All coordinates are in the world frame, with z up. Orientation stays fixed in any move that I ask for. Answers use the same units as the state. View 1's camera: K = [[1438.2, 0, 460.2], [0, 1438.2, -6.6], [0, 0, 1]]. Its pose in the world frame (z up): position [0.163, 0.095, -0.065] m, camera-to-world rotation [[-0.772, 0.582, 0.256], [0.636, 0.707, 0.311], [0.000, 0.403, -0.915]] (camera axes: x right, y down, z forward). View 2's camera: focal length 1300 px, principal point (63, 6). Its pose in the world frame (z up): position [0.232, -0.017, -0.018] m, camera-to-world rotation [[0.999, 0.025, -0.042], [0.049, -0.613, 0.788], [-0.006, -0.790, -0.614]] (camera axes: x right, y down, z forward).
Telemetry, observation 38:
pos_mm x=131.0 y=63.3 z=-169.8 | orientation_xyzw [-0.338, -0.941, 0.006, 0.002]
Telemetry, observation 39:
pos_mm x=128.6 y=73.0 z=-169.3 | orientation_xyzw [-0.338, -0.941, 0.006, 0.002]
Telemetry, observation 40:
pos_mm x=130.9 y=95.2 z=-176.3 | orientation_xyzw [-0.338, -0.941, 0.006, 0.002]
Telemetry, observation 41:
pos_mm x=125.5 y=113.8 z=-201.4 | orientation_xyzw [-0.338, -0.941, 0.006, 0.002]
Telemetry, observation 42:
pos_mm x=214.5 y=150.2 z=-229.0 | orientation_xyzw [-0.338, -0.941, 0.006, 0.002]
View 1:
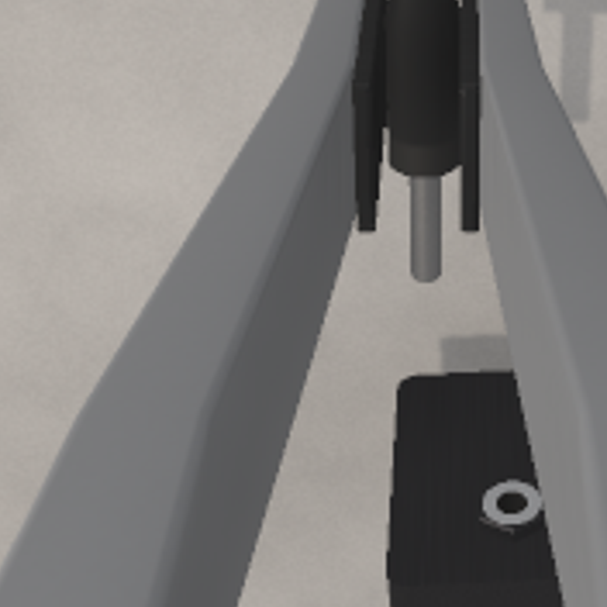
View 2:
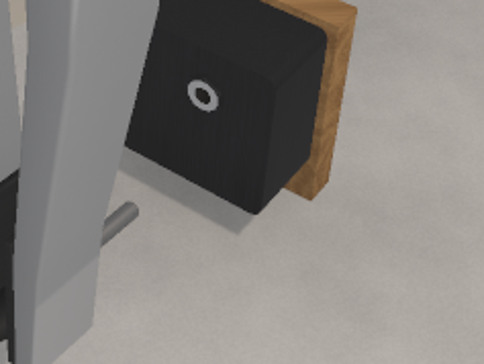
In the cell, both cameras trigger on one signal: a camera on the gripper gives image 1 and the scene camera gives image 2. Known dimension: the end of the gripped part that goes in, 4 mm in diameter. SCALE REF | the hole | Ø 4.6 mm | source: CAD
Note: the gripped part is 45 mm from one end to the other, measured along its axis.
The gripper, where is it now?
x=214.5 y=150.2 z=-229.0
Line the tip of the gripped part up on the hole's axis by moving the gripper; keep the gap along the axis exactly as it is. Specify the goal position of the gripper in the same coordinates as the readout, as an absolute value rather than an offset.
x=207.0 y=155.6 z=-230.6
